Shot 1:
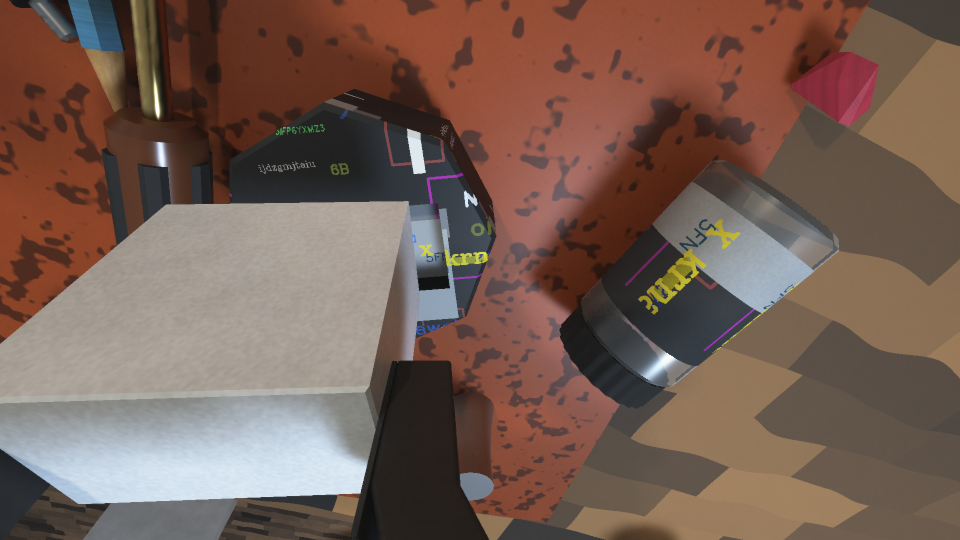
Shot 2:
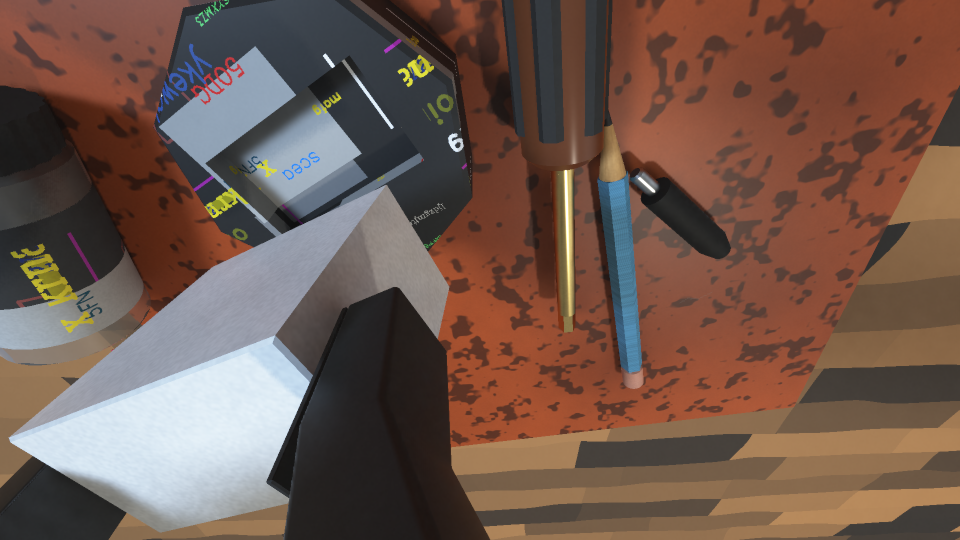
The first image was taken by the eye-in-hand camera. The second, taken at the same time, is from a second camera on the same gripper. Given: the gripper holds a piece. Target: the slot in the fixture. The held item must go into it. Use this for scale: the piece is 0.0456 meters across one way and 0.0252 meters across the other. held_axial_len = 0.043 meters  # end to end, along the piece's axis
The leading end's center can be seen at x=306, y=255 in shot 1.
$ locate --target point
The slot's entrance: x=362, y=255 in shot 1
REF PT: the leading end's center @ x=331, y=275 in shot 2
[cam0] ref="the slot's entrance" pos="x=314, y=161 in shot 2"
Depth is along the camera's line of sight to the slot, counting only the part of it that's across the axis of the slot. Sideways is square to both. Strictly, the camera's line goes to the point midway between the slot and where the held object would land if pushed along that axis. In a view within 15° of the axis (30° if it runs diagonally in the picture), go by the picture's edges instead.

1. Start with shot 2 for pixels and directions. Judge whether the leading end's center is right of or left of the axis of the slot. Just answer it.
right
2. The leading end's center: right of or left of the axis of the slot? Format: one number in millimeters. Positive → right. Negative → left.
15.3
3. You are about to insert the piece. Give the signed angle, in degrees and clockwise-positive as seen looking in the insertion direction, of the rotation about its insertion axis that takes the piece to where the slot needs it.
-5°
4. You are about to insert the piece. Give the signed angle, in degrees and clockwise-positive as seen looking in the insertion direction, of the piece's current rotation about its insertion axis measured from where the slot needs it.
+5°
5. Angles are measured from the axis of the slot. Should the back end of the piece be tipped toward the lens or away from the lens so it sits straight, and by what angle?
Away from the lens, 3°
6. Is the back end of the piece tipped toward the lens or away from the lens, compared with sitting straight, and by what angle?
Toward the lens, 3°
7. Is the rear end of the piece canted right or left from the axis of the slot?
left
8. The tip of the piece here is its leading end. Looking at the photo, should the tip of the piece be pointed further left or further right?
It should be pointed further left.
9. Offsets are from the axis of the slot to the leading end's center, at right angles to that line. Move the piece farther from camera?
No
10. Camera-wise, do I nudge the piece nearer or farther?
nearer
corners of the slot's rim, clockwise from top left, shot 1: x=265, y=217, x=437, y=203, x=450, y=288, x=297, y=300
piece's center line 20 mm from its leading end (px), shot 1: x=271, y=323
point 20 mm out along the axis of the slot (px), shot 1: x=344, y=292
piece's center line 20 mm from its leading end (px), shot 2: x=288, y=337
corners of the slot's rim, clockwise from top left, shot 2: x=205, y=163, x=349, y=55, x=424, y=160, x=289, y=241
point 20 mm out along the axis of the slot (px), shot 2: x=286, y=199
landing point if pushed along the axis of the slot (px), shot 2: x=360, y=206
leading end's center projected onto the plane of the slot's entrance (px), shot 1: x=345, y=204
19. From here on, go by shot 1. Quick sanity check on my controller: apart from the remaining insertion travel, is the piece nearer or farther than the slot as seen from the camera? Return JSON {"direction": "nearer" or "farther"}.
{"direction": "nearer"}
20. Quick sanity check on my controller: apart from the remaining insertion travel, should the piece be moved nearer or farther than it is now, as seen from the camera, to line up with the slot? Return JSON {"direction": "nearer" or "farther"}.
{"direction": "farther"}
